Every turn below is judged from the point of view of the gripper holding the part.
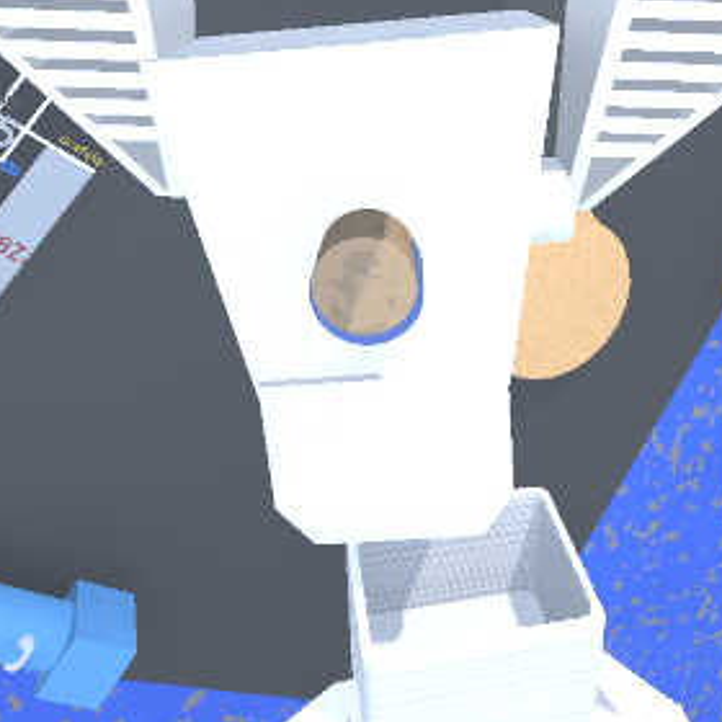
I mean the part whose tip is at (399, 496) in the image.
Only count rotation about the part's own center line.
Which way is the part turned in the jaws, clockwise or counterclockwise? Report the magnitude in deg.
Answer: 2° clockwise
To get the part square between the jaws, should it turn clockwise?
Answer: no
